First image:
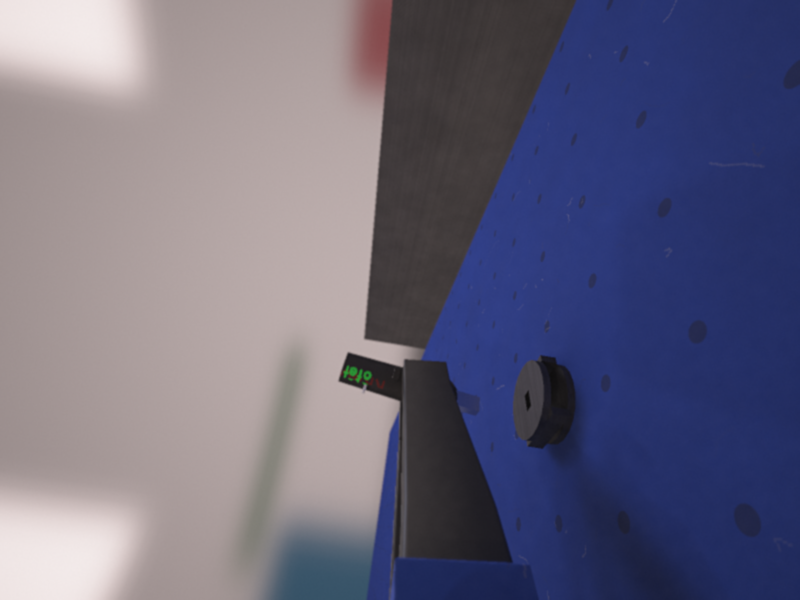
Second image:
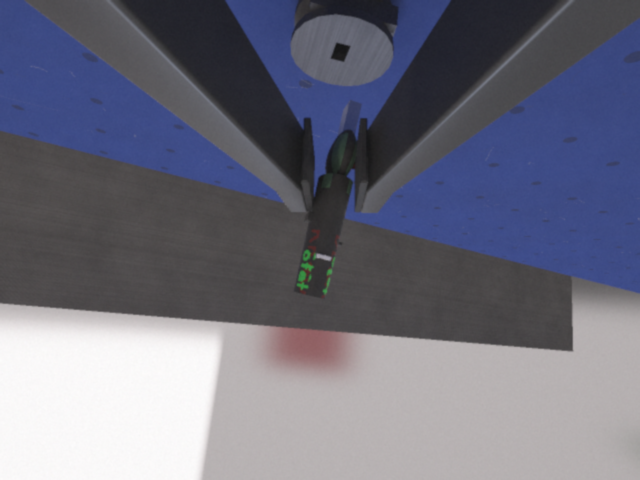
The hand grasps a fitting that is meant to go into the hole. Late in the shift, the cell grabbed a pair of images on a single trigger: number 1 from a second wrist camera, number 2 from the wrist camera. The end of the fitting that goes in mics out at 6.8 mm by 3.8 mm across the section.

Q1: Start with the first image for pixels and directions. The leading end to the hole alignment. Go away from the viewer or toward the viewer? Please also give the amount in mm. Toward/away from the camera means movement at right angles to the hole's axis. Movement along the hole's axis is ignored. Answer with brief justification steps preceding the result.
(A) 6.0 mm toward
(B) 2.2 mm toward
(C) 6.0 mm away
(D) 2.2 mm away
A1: The first image: leading end at (477,406), hole at (527,400)
The second image: leading end at (352,106), hole at (340,52)
Let g be the gap along the axis, d the offset away from the first image's camera, and s the offset downward in the first image
s ≈ 5.5 mm
In the first image it looks 19.1 mm out along the axis: 0.93 g + 0.36 d - 0.01 s = 19.1
In the second image it looks 5.5 mm across the axis (right is positive): 0.71 d + 0.71 s = 5.5
Solving: g = 19.7 mm, d = 2.2 mm
Answer: B
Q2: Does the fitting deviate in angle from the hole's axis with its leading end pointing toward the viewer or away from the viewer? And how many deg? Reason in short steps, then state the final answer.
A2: If it were straight, the fitting would be seen about 75° from end-on
It's seen about 73° from end-on
Its tail end leans 75 - 73 = 2° toward the viewer, so its leading end points away from the viewer
Answer: 2° away
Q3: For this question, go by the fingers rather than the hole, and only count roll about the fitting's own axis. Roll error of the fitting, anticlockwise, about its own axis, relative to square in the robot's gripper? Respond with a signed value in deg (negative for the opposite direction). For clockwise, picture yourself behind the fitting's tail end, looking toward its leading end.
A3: -15
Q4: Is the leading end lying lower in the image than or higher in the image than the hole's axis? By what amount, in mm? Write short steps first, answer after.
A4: Leading end at (477,406), hole at (527,400)
Gap along the axis ≈ 19.6 mm
Pushed straight in, it lands at (524,414)
Its miss has a component of 13.7 px toward the bottom of the picture
Scale that way ≈ 2.49 px/mm
Offset = 13.7 / 2.49 = 5.5 mm
Answer: 5.5 mm lower
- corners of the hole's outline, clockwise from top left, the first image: (528,389), (531,405), (527,412), (524,395)
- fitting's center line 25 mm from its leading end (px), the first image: (419,389)
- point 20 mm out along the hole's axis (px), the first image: (480,393)
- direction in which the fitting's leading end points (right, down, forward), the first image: [0.96, 0.29, 0.04]
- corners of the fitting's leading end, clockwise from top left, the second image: (350,99), (362,103), (354,113), (343,109)
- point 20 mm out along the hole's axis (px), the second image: (333,109)
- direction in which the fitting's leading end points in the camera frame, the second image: [0.22, -0.97, 0.12]
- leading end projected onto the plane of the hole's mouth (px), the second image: (358,49)
